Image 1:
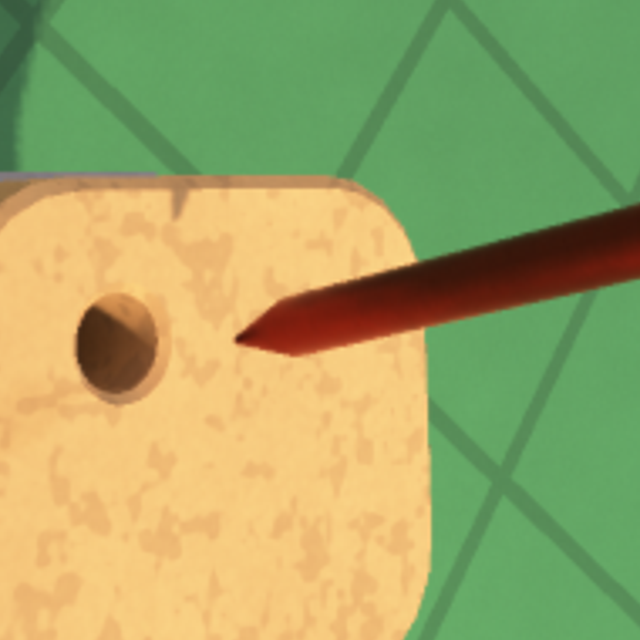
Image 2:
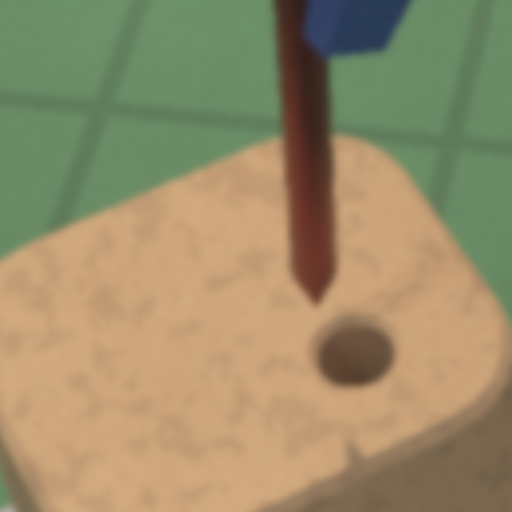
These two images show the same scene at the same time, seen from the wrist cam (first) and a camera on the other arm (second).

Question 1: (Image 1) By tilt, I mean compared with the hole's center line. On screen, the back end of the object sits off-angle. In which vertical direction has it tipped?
Up
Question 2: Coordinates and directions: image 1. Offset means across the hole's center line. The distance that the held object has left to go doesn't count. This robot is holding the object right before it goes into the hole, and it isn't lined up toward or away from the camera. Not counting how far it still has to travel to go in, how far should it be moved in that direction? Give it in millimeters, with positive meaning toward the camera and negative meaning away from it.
+2.7 mm
